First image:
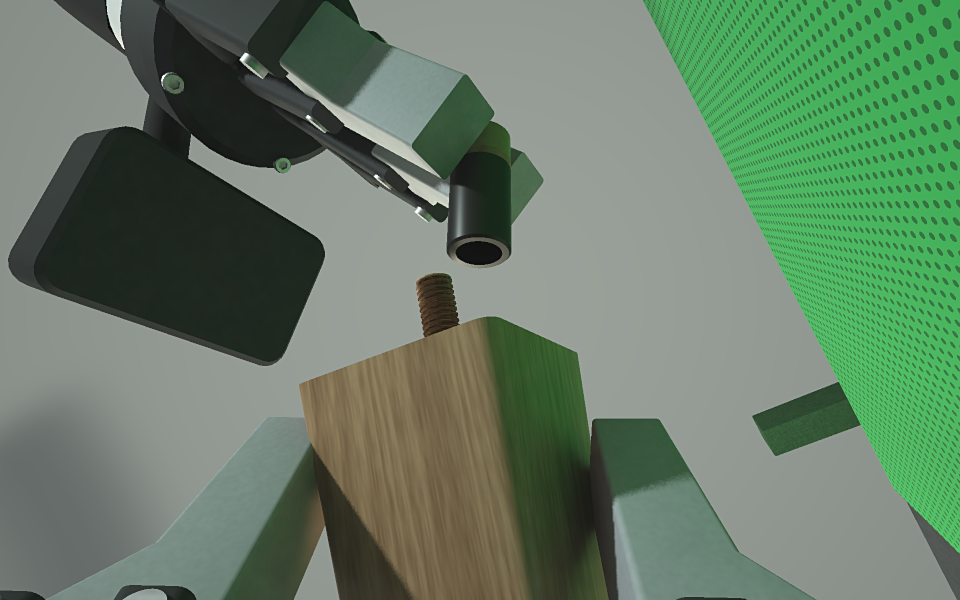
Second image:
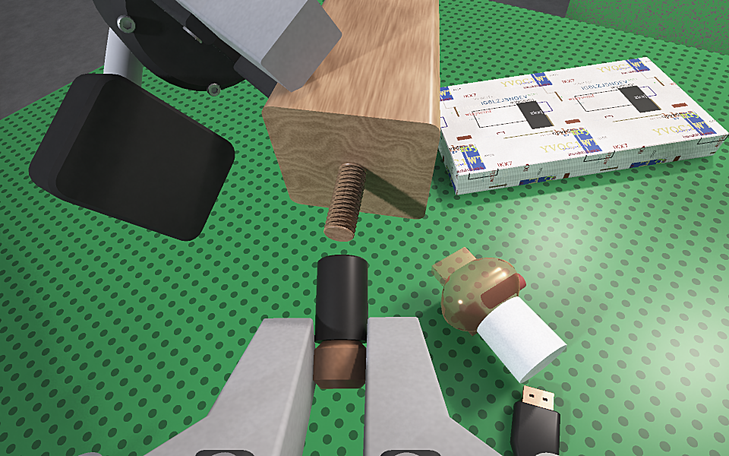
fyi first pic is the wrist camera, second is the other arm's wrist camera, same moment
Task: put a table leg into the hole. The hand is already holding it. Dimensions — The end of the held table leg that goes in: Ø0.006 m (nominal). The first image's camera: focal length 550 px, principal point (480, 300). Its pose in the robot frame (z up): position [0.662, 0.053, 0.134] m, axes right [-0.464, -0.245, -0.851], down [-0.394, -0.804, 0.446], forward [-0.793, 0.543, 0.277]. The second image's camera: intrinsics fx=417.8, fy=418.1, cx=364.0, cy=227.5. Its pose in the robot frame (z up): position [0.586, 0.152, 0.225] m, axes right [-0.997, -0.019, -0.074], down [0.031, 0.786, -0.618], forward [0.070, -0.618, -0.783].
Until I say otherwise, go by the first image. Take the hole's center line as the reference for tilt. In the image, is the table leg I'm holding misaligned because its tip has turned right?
No
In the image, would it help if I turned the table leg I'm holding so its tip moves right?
Yes
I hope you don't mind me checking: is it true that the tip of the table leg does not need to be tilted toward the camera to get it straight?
Yes
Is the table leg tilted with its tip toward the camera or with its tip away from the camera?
It's tilted 3.9° with its tip toward the camera.
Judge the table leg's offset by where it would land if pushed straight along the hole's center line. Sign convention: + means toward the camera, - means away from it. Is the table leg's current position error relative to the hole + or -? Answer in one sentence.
The error is -.
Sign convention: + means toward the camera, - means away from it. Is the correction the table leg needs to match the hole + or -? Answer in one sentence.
The correction is +.
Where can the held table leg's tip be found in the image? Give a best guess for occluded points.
(433, 280)
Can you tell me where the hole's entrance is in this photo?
(478, 253)
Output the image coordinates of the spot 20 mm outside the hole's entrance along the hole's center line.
(476, 377)
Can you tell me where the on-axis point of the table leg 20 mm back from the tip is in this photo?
(454, 403)
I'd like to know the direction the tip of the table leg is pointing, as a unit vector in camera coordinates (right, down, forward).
[-0.18, -0.92, 0.36]
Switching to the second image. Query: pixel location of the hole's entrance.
(342, 261)
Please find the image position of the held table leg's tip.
(338, 234)
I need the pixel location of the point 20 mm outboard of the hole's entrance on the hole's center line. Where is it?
(344, 173)
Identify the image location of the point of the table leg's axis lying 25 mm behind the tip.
(361, 132)
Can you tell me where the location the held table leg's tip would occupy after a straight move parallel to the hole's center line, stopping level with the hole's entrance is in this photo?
(338, 248)
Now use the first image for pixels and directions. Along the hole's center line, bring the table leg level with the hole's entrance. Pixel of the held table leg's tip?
(434, 265)
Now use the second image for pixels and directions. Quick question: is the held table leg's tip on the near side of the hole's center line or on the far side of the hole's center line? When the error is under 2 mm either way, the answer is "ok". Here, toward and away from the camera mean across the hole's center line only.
Near side
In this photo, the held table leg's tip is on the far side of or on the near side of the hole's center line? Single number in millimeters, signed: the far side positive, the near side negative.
-8.2
